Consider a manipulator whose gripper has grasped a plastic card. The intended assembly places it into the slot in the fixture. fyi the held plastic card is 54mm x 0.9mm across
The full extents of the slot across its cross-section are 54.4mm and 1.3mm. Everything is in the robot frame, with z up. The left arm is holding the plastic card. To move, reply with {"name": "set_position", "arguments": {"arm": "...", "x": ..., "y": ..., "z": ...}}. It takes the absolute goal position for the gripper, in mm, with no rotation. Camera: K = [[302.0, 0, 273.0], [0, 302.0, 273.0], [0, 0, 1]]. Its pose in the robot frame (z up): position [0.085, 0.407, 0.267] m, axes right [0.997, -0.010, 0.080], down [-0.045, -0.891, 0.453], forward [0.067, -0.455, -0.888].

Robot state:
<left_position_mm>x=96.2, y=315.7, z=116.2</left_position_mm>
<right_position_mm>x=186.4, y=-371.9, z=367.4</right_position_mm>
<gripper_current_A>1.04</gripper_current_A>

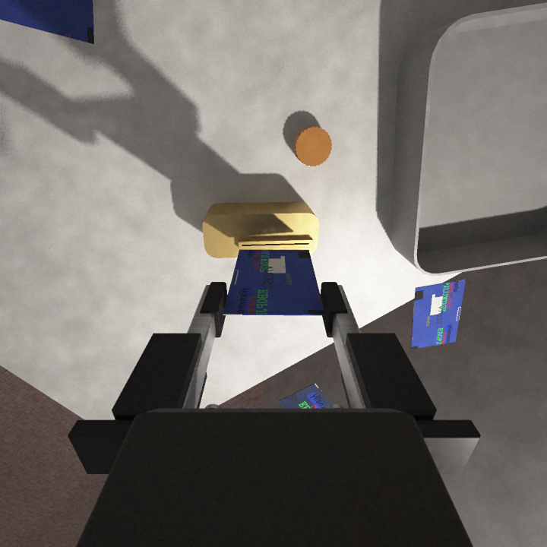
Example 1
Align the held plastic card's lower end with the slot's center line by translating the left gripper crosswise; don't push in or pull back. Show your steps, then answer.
Now at x=96.2, y=315.7, z=116.2
Move by x=2.1, y=1.2, z=0.0
x: 96.2 + 2.1 = 98.3
y: 315.7 + 1.2 = 316.9
z: 116.2 + 0.0 = 116.2
=> {"name": "set_position", "arguments": {"arm": "left", "x": 98.3, "y": 316.9, "z": 116.2}}
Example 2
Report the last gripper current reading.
1.04 A
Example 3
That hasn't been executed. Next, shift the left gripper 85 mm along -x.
{"name": "set_position", "arguments": {"arm": "left", "x": 11.2, "y": 315.7, "z": 116.2}}
